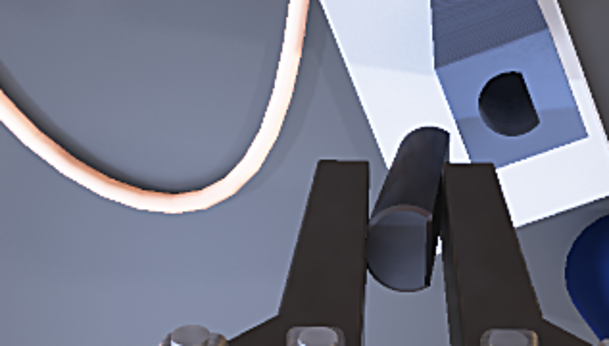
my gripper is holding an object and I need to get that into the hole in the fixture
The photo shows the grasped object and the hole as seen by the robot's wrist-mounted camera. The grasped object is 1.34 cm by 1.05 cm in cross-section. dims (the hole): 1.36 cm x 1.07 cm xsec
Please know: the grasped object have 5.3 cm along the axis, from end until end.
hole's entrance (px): (512, 104)
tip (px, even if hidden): (430, 158)
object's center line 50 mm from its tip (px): (407, 243)
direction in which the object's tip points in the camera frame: [0.10, -0.05, 0.99]
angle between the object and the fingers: 11°
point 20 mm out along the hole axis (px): (522, 141)
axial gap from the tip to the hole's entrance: 4.8 mm
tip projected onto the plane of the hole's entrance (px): (430, 149)
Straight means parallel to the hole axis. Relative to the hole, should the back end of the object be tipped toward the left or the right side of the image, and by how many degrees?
Toward the right side, 4 degrees
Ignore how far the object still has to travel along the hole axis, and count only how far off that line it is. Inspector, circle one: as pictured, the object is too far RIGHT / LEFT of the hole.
Left
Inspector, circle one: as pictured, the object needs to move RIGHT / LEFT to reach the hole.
Right
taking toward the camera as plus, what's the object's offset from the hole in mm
-7.2 mm
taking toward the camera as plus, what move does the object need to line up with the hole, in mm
+7.2 mm
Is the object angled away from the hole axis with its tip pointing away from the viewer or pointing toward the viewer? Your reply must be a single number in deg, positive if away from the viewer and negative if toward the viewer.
9
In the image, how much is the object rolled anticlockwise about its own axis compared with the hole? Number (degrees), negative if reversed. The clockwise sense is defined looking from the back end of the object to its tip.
-22
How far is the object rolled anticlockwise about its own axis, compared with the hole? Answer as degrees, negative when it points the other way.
-22
